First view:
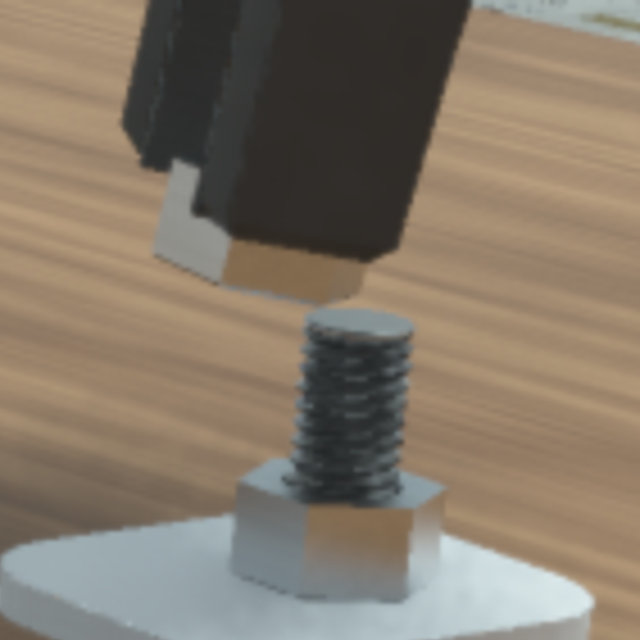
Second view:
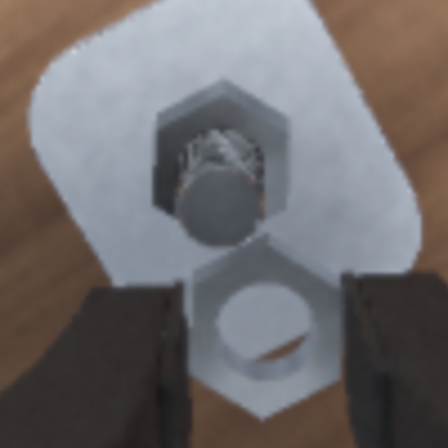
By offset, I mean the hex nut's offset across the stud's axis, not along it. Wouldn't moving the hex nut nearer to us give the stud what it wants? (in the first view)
No
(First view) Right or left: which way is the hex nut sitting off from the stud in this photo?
left
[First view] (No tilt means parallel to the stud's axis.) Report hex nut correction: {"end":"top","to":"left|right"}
{"end":"top","to":"left"}
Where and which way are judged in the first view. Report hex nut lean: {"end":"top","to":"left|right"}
{"end":"top","to":"right"}
